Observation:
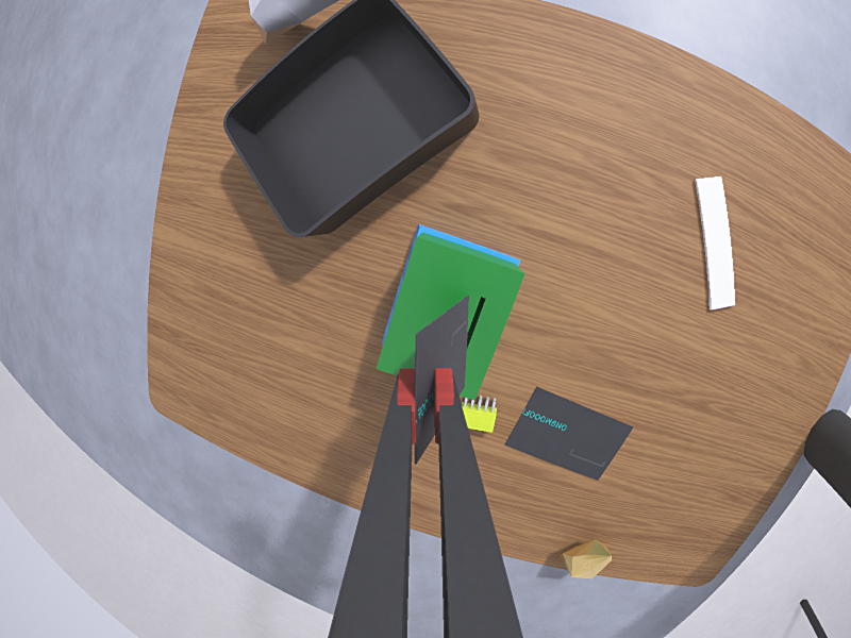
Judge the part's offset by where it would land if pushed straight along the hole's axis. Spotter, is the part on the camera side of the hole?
Yes

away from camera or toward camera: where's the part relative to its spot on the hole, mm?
toward camera, 1.6 mm

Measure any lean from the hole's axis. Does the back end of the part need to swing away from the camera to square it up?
Yes

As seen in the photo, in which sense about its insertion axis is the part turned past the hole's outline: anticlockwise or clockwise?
anticlockwise

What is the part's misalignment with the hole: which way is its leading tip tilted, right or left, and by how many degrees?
Right, 13 degrees
